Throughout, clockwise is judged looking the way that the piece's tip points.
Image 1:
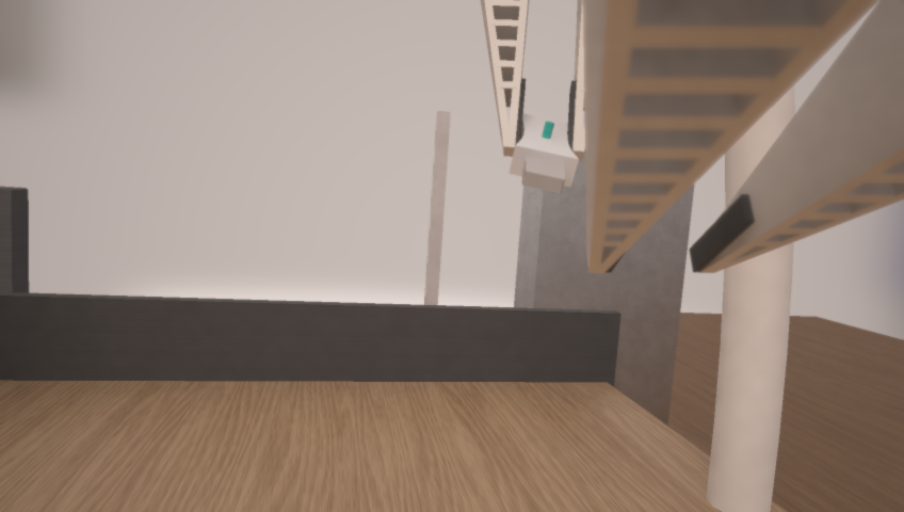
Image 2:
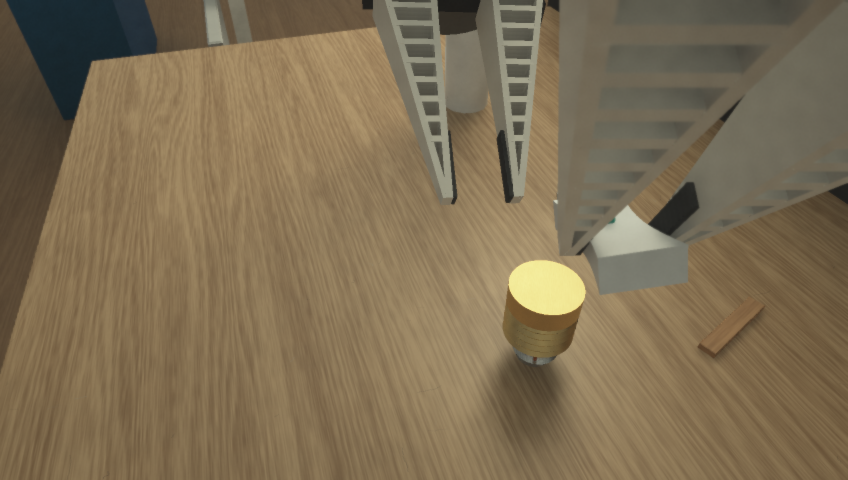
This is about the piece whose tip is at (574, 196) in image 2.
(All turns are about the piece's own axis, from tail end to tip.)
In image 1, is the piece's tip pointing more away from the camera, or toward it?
toward
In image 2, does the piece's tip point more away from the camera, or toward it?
away
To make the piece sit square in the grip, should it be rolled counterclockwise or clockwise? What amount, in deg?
9° clockwise
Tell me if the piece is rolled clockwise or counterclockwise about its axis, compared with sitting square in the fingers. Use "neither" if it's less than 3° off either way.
counterclockwise
